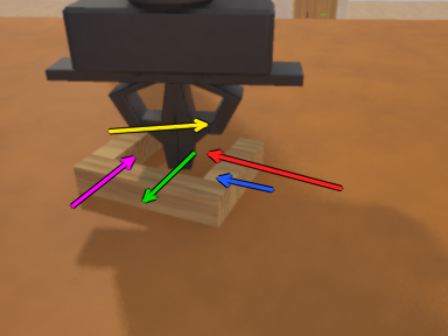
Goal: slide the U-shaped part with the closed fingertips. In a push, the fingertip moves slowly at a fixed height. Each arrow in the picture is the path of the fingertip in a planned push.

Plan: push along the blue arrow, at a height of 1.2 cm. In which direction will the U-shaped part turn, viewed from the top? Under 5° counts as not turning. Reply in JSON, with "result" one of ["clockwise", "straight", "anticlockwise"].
{"result": "straight"}

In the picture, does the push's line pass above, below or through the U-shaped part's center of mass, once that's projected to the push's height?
Through it

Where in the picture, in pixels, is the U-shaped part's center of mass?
(167, 172)

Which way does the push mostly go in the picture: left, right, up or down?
left

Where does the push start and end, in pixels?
From (271, 189) to (219, 178)
